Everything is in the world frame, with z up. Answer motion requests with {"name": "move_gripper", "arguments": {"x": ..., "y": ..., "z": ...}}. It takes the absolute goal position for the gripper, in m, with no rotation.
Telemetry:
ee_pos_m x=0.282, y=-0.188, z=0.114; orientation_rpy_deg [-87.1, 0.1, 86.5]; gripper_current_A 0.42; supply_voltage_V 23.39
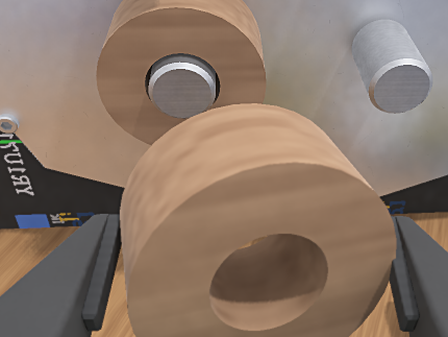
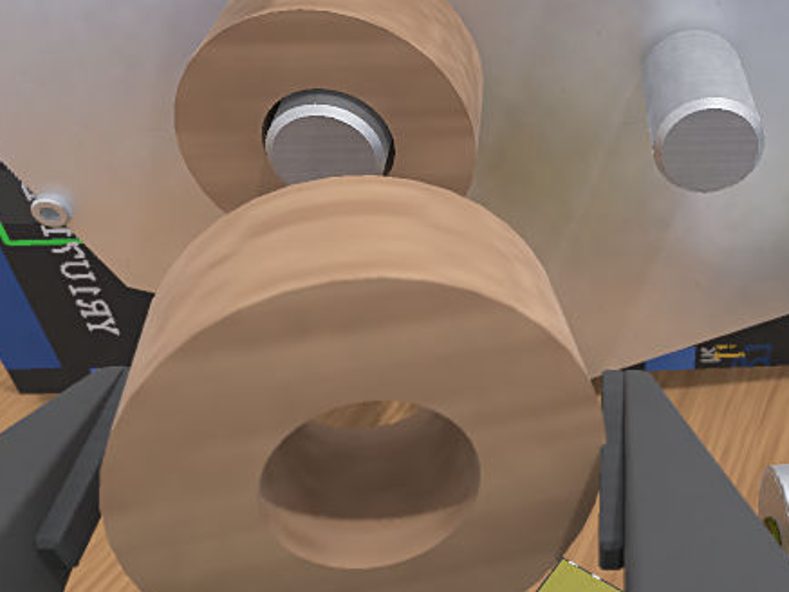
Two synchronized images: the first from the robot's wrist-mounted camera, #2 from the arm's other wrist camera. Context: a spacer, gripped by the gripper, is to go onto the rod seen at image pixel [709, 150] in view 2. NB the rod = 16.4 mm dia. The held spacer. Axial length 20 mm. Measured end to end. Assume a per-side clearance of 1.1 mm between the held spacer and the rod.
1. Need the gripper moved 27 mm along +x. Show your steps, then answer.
Now at x=0.282, y=-0.188, z=0.114
Move by x=0.027, y=0.000, z=0.000
x: 0.282 + 0.027 = 0.309
y: -0.188 + 0.000 = -0.188
z: 0.114 + 0.000 = 0.114
Answer: {"name": "move_gripper", "arguments": {"x": 0.309, "y": -0.188, "z": 0.114}}
